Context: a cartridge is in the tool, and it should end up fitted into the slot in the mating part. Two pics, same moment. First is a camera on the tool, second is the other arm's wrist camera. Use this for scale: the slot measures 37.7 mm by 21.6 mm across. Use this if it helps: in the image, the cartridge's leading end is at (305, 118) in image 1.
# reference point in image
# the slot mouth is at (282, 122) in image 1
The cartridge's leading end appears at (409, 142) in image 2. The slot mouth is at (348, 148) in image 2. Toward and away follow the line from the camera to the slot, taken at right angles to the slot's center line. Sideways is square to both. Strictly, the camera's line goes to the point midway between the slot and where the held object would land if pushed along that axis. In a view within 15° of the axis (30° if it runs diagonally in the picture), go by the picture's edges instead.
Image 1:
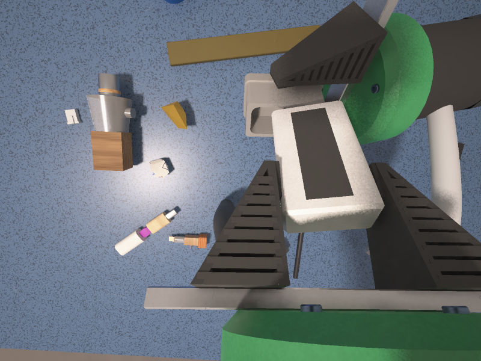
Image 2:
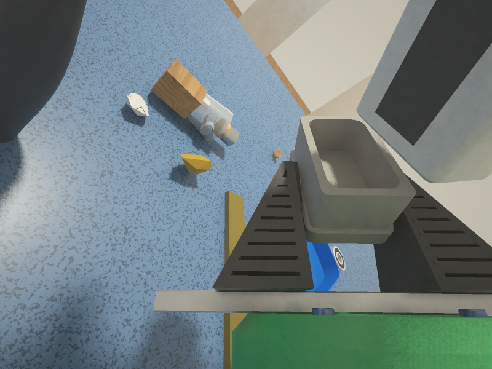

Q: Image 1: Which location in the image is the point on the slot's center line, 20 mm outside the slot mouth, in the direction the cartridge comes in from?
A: (285, 149)
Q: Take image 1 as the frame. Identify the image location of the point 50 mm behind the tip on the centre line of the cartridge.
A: (324, 200)
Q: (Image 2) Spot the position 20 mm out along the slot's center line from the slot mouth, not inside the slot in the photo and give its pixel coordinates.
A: (370, 90)
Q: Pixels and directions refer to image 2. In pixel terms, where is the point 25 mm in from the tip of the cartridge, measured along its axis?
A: (481, 44)
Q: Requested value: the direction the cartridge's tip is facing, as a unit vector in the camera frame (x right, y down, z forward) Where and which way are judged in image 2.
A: [-0.11, 0.69, 0.71]
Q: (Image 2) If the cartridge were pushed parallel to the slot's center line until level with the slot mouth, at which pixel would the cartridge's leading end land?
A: (394, 166)
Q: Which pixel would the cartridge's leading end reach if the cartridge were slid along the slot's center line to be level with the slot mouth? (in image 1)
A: (303, 106)
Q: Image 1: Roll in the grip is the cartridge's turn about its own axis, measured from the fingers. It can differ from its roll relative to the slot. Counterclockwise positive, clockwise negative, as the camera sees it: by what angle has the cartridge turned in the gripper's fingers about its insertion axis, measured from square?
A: 13°
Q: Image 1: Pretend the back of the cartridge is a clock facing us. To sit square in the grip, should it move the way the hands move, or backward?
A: It should move the way the hands move, 13°.
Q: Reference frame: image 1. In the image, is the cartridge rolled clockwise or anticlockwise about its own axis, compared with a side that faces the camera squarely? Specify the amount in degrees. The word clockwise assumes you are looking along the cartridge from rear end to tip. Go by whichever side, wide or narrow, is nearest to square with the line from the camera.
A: clockwise, 11°
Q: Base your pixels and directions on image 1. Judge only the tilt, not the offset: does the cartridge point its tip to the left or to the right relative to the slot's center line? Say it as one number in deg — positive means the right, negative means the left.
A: -2
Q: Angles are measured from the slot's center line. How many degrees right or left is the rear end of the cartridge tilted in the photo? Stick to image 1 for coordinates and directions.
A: 2° right.
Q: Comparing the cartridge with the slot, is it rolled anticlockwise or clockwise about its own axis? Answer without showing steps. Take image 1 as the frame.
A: anticlockwise
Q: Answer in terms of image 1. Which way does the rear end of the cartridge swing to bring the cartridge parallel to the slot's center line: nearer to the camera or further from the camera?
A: further
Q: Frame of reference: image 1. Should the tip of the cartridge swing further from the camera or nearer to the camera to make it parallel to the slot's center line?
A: nearer
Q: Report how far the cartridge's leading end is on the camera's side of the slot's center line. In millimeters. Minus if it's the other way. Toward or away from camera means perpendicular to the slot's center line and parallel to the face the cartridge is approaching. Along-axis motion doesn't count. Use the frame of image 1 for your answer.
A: 8.7
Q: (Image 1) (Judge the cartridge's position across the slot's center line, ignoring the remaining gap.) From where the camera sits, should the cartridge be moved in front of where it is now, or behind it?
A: behind
